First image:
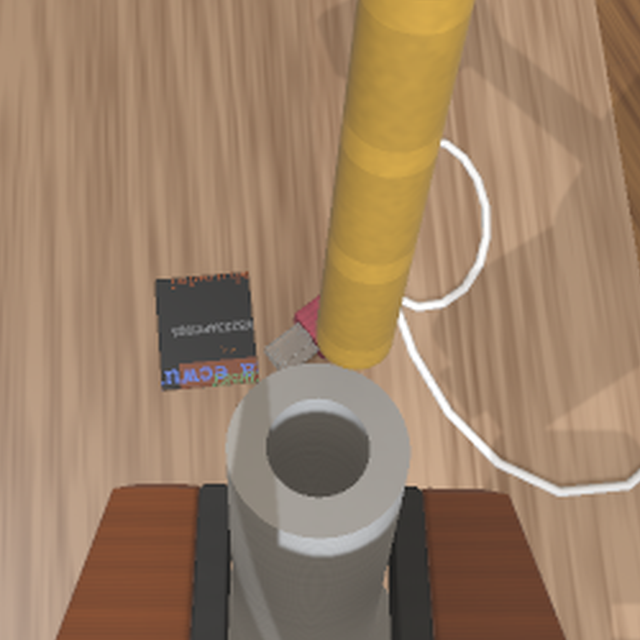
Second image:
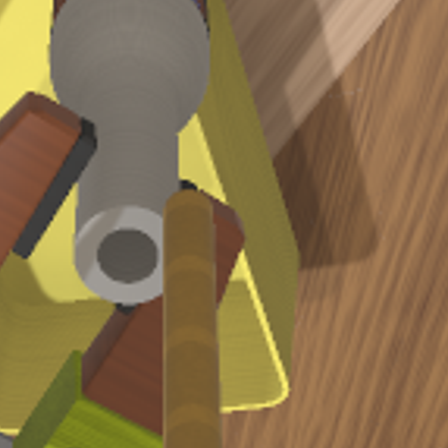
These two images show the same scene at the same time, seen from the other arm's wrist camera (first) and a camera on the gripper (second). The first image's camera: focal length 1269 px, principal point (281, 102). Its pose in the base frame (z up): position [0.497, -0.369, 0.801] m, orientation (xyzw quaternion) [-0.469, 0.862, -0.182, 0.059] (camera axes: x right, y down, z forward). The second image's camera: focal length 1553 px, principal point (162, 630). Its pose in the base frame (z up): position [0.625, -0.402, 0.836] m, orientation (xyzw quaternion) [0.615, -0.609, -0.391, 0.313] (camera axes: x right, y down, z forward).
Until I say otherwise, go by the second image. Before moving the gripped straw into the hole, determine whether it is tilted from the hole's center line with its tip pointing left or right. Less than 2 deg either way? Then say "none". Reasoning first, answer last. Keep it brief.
Tip at (188, 211)
30 mm back along its center line: (191, 390)
If it were straight, that would be at (195, 375)
The difference has a component of 4.0 px left
At about 10.87 px/mm, that's 4.0 / 10.87 = 0.4 mm
Its rear end leans asin(0.4 / 30) = 1° that way, so its tip points right
So: none
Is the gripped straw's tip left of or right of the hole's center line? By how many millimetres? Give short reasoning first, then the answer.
Tip at (188, 211), hole at (127, 256)
Gap along the axis ≈ 0.3 mm
Pushed straight in, it lands at (188, 210)
Its miss has a component of 61.1 px right
Scale that way ≈ 9.35 px/mm
Offset = 61.1 / 9.35 = 6.5 mm
So: Right, 6.5 mm
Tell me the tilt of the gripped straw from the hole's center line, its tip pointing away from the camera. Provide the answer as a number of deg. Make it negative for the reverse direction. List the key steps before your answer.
Tip at (188, 211)
30 mm back along its center line: (191, 390)
If it were straight, that would be at (195, 375)
The difference has a component of 15.2 px away from the camera
At about 9.11 px/mm, that's 15.2 / 9.11 = 1.7 mm
Its rear end leans asin(1.7 / 30) = 3° that way, so its tip points toward the camera
So: -3
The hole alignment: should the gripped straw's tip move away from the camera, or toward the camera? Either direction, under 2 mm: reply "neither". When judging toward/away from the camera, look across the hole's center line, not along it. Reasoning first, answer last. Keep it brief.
The second image: tip at (188, 211), hole at (127, 256)
The first image: tip at (354, 333), hole at (318, 446)
Let g be the gap along the axis, d the offset away from the second image's camera, and s the offset to the right in the second image
s ≈ 6.5 mm
In the second image it looks -4.6 mm out along the axis: 0.5 g + 0.86 d - 0.03 s = -4.6
In the first image it looks 7.6 mm out along the axis: 0.41 g - 0.71 d + 0.57 s = 7.6
Solving: g = 0.3 mm, d = -5.3 mm
So: Away
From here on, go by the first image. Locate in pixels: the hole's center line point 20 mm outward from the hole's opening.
(331, 284)
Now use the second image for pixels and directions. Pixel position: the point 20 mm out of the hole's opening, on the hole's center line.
(126, 361)
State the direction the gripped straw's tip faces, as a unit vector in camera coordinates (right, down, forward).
[0.00, -0.73, 0.68]
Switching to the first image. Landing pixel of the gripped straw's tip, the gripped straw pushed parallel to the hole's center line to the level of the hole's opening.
(354, 335)
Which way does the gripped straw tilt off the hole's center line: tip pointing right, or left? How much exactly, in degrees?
Left, 2 deg
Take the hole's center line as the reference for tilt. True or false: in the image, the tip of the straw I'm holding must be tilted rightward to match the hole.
True
